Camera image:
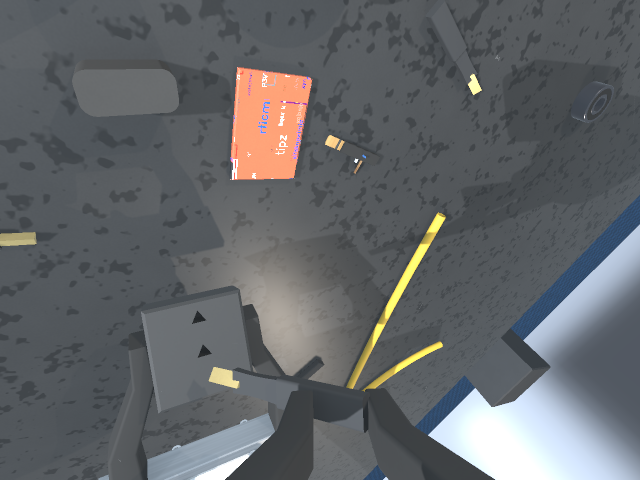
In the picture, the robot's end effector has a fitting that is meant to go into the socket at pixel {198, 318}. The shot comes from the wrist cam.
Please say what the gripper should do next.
Swing the fitting's rear end 34° left, pivoting on its tip. Turn it 8° counterclockwise, as seen from its rear end. Move the fitting 4.2 mm left and 17.3 mm up in the image. Then guide it straight in.
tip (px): x=213, y=374
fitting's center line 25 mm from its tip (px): x=268, y=388
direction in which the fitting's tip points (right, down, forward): [-0.85, 0.05, 0.52]
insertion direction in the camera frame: [-0.41, 0.05, 0.91]
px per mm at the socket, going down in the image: 2.7
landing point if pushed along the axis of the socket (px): x=209, y=362
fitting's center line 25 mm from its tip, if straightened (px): x=224, y=404
